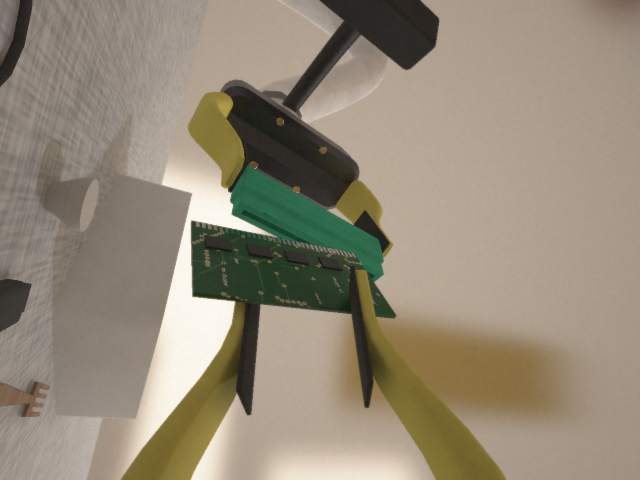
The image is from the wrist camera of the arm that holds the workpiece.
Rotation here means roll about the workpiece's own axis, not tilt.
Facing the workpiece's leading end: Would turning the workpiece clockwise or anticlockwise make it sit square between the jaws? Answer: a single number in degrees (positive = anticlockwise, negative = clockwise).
-26
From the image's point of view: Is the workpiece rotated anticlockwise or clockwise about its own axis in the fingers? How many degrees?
26 degrees clockwise
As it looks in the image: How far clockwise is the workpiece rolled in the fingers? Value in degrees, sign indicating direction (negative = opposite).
26
